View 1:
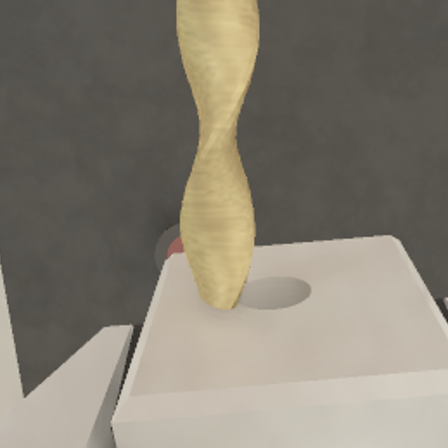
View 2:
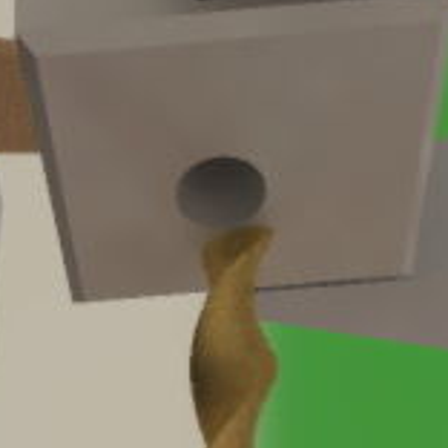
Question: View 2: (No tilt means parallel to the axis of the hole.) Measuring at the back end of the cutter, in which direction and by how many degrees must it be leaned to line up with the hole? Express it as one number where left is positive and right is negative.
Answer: -5°
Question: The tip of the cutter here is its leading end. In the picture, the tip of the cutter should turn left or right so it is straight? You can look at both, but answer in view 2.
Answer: left
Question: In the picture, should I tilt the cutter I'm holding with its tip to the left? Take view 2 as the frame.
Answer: Yes
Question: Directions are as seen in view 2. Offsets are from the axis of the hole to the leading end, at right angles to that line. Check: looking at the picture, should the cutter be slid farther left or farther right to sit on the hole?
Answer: Farther left
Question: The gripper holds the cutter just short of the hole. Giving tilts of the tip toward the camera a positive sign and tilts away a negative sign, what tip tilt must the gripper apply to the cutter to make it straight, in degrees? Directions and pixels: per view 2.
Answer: +7°
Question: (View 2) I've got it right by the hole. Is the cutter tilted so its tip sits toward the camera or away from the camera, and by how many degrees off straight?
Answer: Tip away from the camera, 7°
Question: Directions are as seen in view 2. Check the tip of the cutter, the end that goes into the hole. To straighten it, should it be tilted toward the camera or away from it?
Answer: Toward the camera
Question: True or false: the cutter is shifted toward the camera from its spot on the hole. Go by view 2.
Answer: False
